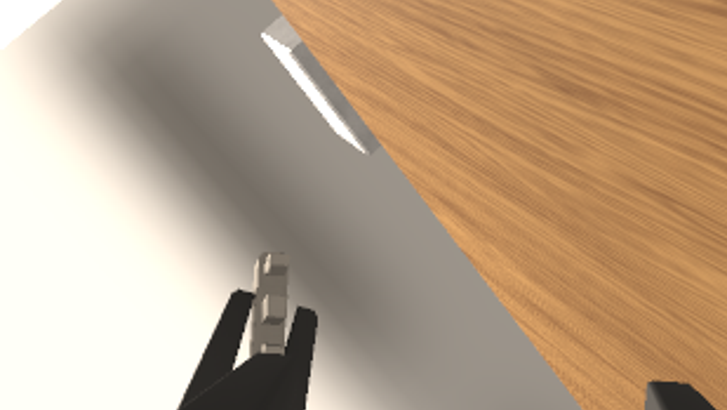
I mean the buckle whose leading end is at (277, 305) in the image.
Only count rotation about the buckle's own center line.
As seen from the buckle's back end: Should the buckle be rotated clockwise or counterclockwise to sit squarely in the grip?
counterclockwise
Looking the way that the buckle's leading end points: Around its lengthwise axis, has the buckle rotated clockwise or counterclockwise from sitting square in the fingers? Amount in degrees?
13 degrees clockwise
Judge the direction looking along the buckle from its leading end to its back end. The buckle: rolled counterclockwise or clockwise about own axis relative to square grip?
counterclockwise
